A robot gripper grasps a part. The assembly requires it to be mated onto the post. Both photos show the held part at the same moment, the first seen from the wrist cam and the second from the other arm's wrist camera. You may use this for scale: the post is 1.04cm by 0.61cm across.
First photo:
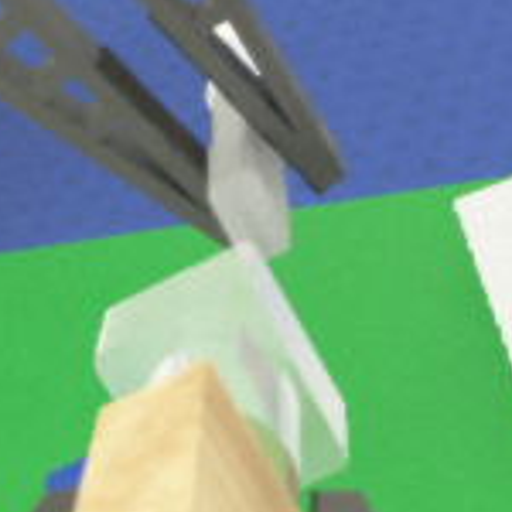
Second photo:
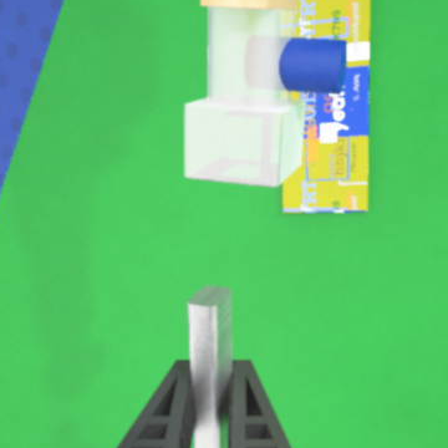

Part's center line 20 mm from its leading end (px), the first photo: [218, 451]

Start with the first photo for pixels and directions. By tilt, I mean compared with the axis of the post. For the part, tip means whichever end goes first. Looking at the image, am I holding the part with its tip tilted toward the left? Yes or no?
No
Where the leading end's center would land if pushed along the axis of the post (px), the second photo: [246, 288]
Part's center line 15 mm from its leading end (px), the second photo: [249, 82]
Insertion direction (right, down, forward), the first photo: [-0.02, -0.42, 0.91]
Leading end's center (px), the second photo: [246, 171]
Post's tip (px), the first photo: [249, 218]
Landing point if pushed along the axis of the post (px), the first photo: [227, 284]
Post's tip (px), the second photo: [209, 295]

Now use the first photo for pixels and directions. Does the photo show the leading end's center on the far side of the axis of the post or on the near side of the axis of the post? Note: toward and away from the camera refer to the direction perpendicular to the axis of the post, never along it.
Far side

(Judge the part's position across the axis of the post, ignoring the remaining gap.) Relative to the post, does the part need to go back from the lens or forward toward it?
Forward toward the lens, 8 mm.

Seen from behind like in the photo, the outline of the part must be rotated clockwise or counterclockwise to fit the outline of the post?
clockwise

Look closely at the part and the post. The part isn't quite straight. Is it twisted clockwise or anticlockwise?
anticlockwise
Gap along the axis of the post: 23 mm
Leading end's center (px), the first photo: [226, 361]
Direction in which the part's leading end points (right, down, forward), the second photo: [-0.04, 0.89, 0.45]

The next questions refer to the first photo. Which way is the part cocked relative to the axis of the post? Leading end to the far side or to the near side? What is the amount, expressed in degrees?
1° to the near side

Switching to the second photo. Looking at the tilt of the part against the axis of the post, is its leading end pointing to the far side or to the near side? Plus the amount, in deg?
0°

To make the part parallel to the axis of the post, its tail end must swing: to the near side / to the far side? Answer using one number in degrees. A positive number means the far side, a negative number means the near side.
0
